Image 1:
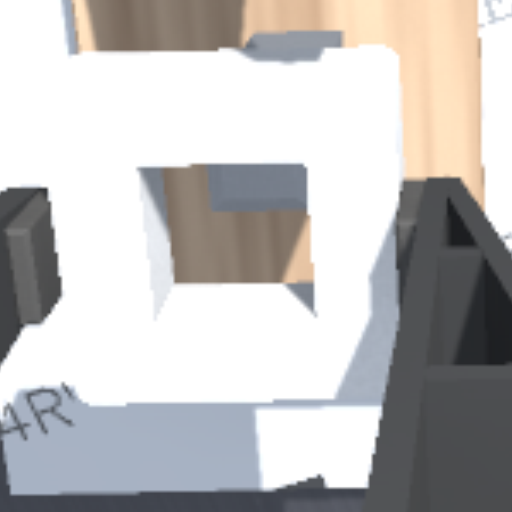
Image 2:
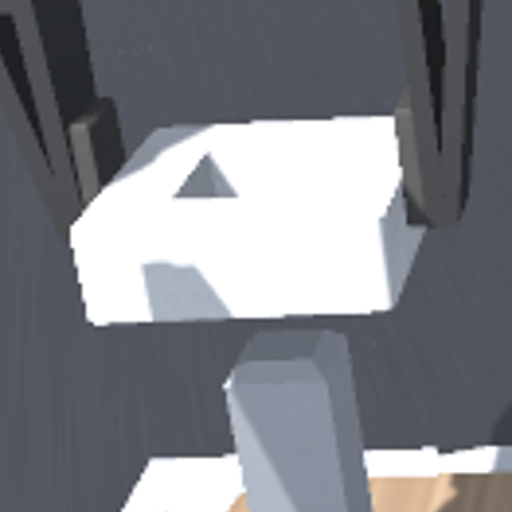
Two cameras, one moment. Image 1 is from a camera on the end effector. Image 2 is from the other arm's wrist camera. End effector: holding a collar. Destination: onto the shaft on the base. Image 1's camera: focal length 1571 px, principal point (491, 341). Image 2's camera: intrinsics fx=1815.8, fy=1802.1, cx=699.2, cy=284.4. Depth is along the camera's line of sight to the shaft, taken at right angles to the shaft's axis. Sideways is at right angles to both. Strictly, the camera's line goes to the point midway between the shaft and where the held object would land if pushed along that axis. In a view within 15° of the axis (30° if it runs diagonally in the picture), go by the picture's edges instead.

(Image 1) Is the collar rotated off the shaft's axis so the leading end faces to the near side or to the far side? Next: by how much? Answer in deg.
0.0 deg

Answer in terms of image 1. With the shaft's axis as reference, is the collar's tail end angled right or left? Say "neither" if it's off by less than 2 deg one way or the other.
neither

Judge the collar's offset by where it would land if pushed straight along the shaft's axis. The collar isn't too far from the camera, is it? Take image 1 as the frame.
Yes, it is.

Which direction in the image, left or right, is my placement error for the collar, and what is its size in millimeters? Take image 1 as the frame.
Right, 0.9 mm

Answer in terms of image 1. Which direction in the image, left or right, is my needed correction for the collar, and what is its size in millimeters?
Left, 0.9 mm
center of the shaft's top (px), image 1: (257, 164)
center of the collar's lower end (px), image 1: (244, 210)
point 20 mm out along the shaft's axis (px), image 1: (229, 219)
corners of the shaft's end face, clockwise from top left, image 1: (217, 130), (290, 128), (296, 198), (224, 200)
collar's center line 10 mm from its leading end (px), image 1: (230, 241)
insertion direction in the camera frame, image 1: [0.00, -0.38, 0.92]
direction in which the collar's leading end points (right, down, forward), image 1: [0.00, -0.38, 0.92]
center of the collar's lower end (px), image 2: (274, 256)
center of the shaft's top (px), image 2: (284, 345)
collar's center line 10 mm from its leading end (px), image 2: (261, 178)
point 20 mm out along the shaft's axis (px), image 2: (258, 191)
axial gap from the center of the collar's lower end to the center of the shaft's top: 10.8 mm
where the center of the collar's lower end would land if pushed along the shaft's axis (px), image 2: (288, 337)
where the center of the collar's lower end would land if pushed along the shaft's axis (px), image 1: (258, 181)
